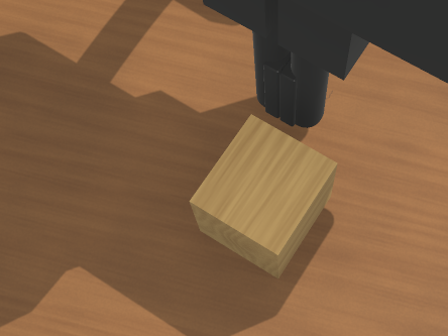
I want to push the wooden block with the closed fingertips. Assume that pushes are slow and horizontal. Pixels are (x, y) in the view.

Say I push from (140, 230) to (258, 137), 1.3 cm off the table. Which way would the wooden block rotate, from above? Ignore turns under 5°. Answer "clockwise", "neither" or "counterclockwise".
clockwise
